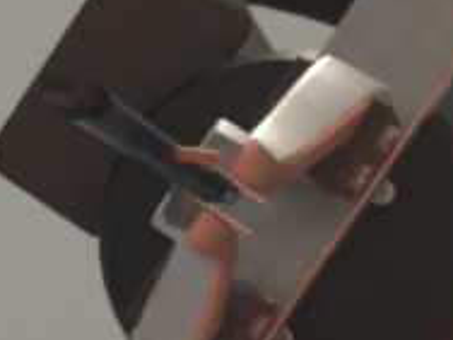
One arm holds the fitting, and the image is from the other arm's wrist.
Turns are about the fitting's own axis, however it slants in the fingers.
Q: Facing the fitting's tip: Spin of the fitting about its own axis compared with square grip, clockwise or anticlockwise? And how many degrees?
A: 24.2° anticlockwise
